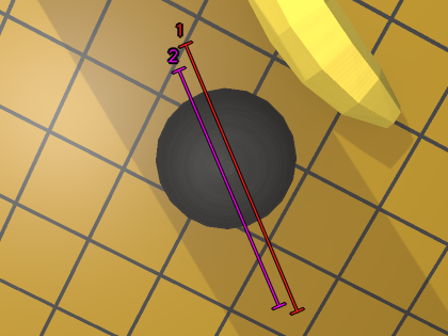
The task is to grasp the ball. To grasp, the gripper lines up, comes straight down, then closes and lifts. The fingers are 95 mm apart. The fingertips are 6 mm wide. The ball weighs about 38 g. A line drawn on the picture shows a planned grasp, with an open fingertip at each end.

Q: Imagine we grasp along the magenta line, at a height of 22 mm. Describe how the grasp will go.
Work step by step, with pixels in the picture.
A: Open fingertips: [178, 70] and [278, 306]
Way in: clear.
The fingers overlap it by 27 mm from their tips.
Width at the pads: 49 mm
Once gripped, the pads press on it head-on.
Weight: about 38 g
Center of mass: [225, 159], 3 mm horizontally from the middle of where it's gripped
The pads can hold that.
Answer: It's held firmly, and lifts cleanly.
